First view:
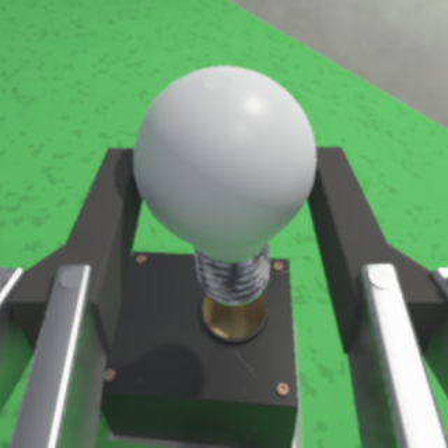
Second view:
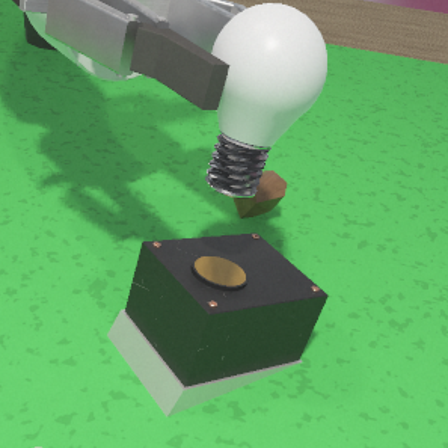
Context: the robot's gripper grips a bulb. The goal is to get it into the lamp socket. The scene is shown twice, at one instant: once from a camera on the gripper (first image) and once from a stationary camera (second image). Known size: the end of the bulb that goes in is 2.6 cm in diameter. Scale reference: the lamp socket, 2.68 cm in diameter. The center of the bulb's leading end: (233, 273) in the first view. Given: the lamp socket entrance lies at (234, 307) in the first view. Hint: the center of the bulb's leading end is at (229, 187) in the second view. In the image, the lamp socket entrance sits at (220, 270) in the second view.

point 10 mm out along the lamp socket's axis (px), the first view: (233, 293)
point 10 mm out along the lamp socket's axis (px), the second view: (226, 253)
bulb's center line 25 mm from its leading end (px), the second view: (245, 137)
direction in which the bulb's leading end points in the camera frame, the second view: [-0.26, 0.82, 0.51]
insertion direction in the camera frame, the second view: [-0.25, 0.81, 0.54]
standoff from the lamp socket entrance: 40.4 mm
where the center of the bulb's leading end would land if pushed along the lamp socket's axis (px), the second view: (206, 259)
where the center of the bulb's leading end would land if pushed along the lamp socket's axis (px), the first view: (235, 332)
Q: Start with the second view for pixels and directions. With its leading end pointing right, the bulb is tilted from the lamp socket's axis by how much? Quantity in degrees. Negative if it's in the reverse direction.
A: 0.0
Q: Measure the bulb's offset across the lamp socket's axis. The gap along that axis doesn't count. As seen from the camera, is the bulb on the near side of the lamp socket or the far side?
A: far
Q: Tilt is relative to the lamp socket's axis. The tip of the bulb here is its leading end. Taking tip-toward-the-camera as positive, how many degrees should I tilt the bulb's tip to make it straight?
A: -2.1 degrees
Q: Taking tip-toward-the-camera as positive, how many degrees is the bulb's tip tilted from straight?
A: 2.1 degrees
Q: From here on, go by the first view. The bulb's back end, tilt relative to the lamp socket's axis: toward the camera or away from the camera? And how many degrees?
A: 1.4° toward
